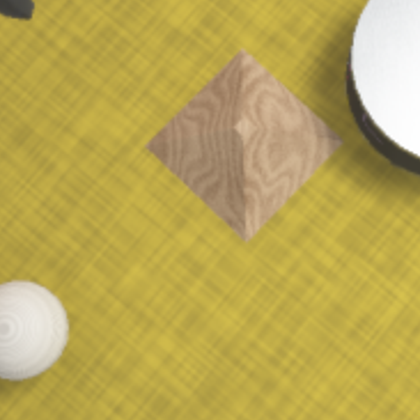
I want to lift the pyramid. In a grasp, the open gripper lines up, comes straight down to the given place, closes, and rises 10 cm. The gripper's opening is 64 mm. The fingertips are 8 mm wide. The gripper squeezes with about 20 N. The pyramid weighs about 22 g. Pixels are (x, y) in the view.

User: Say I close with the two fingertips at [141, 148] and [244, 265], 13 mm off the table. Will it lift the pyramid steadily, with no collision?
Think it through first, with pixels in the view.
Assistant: Way in: clear.
Between the pads: nothing. They close 11 mm short of it.
Answer: No
